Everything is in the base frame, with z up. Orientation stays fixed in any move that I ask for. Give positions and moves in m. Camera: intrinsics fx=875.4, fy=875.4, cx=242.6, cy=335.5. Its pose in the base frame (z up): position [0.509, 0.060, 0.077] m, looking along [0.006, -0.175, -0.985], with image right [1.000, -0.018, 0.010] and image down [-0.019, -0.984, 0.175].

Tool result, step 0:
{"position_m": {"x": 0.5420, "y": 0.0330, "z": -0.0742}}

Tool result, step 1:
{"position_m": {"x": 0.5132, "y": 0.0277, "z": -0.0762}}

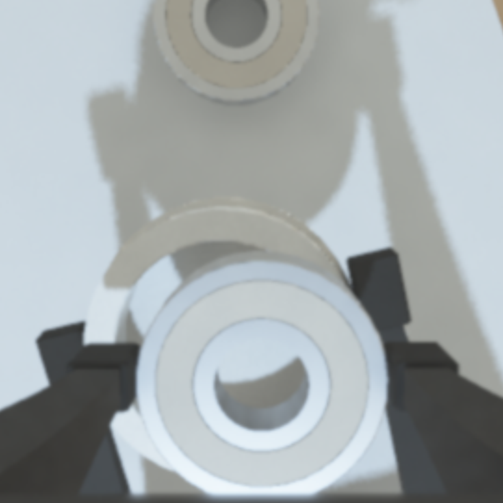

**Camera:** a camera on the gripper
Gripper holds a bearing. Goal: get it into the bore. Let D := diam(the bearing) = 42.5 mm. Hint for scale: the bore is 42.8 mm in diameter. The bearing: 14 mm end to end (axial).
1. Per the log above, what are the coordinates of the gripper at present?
{"x": 0.5132, "y": 0.0277, "z": -0.0762}
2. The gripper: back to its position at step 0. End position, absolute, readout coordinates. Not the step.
{"x": 0.5420, "y": 0.0330, "z": -0.0742}
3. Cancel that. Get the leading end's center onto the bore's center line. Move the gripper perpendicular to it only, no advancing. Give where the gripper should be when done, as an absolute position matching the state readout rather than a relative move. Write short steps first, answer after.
Now at {"x": 0.5132, "y": 0.0277, "z": -0.0762}
Move by {"x": -0.0078, "y": 0.0005, "z": -0.0002}
x: 0.5132 - 0.0078 = 0.5054
y: 0.0277 + 0.0005 = 0.0282
z: -0.0762 - 0.0002 = -0.0764
Answer: {"x": 0.5054, "y": 0.0282, "z": -0.0764}
